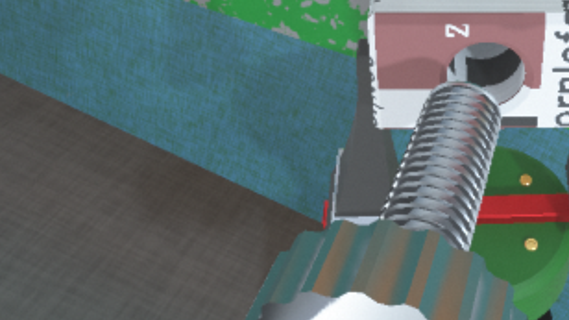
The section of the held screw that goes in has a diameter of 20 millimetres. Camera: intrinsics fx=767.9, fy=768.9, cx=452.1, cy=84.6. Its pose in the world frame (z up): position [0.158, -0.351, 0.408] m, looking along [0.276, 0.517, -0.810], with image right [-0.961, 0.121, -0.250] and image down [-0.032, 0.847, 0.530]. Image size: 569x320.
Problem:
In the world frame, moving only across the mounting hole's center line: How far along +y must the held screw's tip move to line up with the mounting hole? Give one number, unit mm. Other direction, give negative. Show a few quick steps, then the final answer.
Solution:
Move right ≈ 6.5 mm, along [-0.96, 0.05, -0.26]
Move to the far side ≈ 2.8 mm, along [0.06, 1.00, -0.04]
y: 6.5 × 0.05 + 2.8 × 1.0 = 3.1 mm
So: 3.1

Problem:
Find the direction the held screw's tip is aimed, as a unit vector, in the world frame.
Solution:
[0.05, -0.03, -1.00]

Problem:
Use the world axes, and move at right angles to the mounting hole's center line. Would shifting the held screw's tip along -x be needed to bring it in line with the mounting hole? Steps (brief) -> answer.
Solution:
Move right ≈ 6.5 mm, along [-0.96, 0.05, -0.26]
Move to the far side ≈ 2.8 mm, along [0.06, 1.00, -0.04]
x: 6.5 × -0.96 + 2.8 × 0.06 = -6.1 mm
So: yes

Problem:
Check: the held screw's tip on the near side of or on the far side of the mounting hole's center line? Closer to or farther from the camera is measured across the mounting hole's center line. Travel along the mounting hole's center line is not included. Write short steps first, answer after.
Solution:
Tip at [463, 112], mounting hole at [486, 80]
Gap along the axis ≈ 17.3 mm
Pushed straight in, it lands at [461, 73]
Its miss has a component of 8.6 px to the near side
Scale that way ≈ 3.12 px/mm
Offset = 8.6 / 3.12 = 2.8 mm
So: near side

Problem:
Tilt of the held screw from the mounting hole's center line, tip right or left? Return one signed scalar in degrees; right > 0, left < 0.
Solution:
12

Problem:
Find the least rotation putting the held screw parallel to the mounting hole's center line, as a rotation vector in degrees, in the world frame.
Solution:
[-2, -12, 0]

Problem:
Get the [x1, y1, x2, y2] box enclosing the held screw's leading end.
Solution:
[427, 81, 499, 141]

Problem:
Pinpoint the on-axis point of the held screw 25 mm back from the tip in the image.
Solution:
[441, 178]

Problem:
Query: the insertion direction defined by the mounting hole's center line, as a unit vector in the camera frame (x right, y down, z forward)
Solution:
[-0.01, -0.57, 0.82]

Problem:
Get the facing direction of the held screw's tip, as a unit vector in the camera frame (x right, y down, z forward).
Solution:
[0.20, -0.56, 0.81]

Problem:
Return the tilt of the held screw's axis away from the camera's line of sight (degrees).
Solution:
38°

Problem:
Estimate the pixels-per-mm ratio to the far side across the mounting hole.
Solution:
3.1

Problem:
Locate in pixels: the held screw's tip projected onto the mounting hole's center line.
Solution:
[490, 119]
